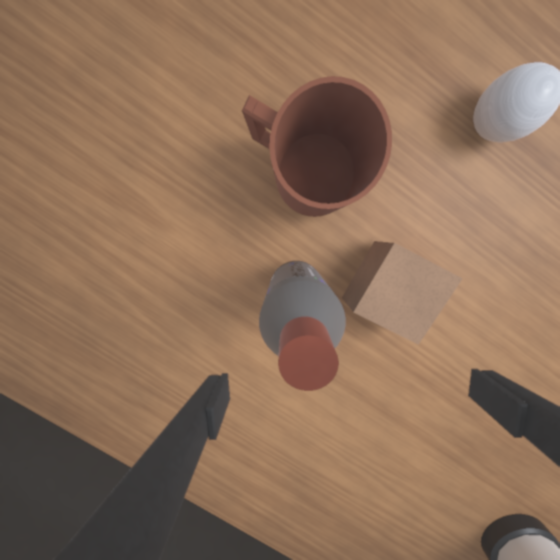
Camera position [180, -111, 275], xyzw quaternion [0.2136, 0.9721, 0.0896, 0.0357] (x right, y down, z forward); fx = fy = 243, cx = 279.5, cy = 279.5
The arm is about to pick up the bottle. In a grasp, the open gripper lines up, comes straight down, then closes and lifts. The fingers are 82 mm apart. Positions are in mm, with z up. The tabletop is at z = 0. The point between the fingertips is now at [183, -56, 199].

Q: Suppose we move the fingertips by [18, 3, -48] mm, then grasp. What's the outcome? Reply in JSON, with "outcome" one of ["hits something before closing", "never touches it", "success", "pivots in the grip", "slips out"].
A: {"outcome": "success"}

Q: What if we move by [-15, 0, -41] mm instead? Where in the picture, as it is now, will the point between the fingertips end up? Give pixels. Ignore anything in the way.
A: [354, 324]
